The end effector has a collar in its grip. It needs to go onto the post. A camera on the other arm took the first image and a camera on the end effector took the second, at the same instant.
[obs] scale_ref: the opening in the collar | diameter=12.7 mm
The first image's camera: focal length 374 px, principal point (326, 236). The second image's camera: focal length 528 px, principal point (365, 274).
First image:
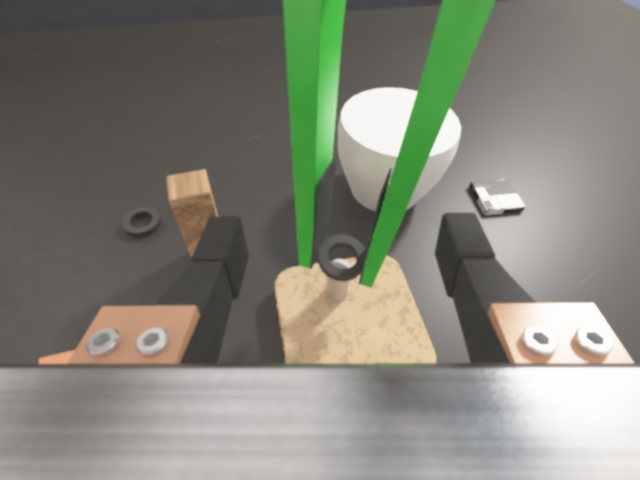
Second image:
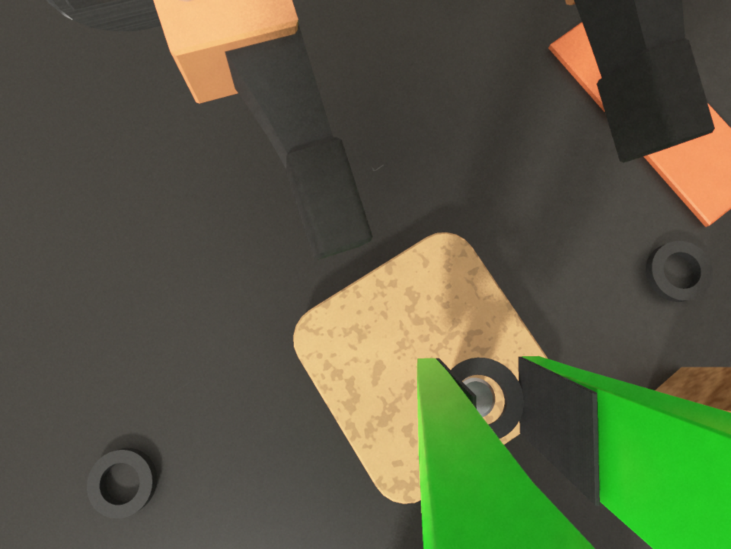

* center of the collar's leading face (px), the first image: (341, 259)
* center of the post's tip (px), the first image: (339, 267)
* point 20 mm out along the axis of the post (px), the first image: (343, 239)
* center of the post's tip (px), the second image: (476, 398)
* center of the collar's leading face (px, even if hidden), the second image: (479, 399)
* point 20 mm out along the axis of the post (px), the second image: (494, 403)
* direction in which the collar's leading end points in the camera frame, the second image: [0.08, 0.29, 0.95]
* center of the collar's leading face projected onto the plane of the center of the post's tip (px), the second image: (474, 398)
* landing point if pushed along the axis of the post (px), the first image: (340, 267)
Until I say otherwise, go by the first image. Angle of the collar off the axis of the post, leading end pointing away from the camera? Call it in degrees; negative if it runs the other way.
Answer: 8
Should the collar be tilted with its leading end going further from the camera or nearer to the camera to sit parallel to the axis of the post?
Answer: nearer
